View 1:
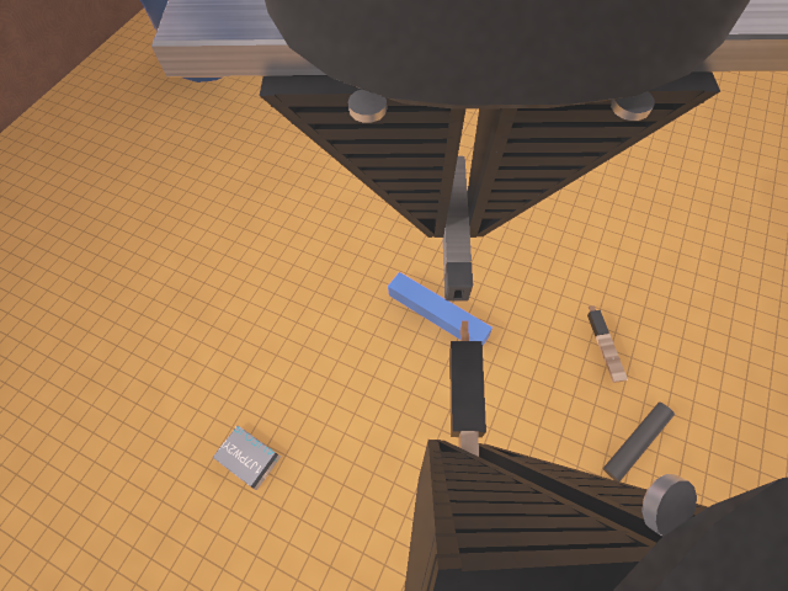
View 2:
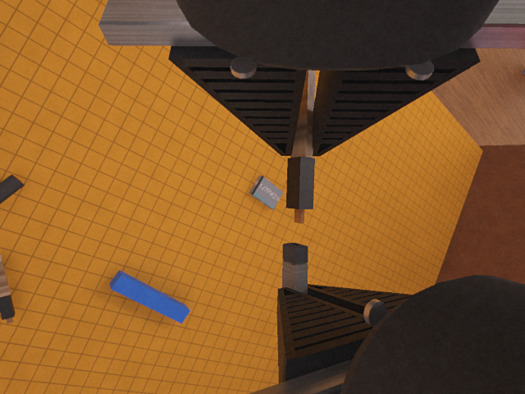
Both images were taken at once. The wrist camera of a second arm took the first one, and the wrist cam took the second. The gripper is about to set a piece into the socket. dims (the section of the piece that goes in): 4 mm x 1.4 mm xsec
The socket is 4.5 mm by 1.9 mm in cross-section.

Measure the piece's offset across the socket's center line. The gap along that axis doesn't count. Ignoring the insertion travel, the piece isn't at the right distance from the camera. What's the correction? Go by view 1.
Move it farther from the camera.
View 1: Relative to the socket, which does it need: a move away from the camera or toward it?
away
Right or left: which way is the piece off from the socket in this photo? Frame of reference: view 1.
It's off to the right.
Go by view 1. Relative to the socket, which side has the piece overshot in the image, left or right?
Right
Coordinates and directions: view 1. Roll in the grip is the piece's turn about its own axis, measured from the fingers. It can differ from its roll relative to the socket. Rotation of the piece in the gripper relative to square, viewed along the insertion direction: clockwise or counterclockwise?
Counterclockwise
